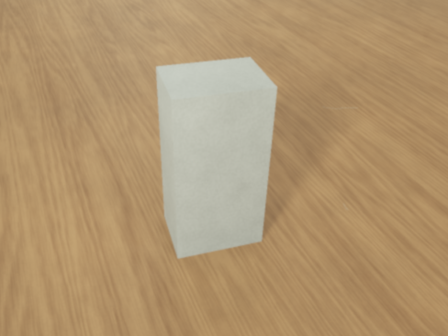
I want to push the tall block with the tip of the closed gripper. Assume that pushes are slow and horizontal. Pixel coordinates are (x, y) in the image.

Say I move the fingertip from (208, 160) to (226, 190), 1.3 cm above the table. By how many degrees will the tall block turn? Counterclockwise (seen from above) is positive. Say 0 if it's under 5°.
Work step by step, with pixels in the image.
In the image, it goes mostly down.
The center of mass is at (212, 160). Projected to the push's height, it's at (212, 203).
The push's line passes right of the center of mass.
Pushing down, right of the center of mass, turns it clockwise.
Answer: -14
